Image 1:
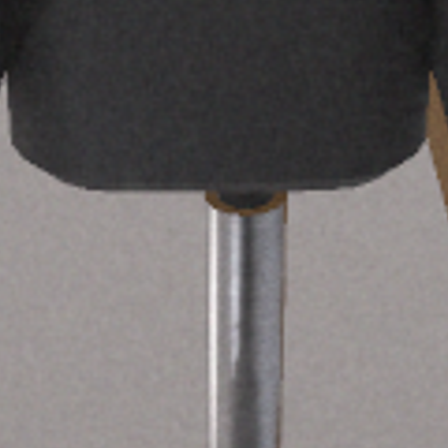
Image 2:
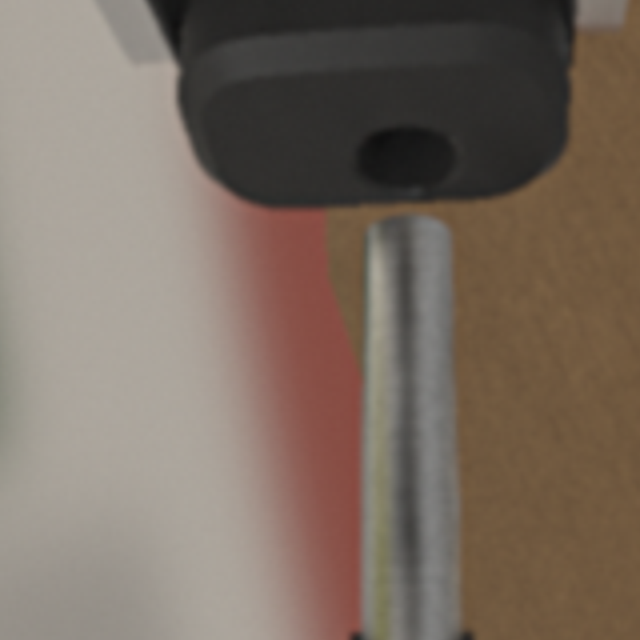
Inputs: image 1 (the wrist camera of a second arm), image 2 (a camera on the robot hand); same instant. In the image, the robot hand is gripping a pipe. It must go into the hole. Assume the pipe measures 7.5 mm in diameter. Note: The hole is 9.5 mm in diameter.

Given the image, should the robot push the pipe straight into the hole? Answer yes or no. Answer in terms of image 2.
Yes. It's lined up and straight, so push it straight in.
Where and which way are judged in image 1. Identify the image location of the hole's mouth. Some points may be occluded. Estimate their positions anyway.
(245, 116)
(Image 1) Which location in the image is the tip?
(245, 194)
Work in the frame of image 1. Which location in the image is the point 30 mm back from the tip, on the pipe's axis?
(244, 431)
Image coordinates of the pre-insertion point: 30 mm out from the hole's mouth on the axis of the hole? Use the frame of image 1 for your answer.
(244, 373)
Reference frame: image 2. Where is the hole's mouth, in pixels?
(406, 162)
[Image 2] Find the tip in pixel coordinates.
(407, 239)
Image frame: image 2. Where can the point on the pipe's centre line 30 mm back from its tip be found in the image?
(411, 572)
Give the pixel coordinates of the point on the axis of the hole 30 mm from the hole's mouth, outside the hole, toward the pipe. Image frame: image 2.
(410, 472)
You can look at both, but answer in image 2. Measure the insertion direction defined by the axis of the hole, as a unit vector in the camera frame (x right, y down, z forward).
[0.00, -0.90, 0.44]
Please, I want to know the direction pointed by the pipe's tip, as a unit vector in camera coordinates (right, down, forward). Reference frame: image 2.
[0.00, -0.90, 0.44]
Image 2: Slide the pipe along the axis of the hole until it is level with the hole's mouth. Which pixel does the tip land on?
(406, 162)
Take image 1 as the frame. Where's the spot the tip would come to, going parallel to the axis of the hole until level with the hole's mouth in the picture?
(245, 116)
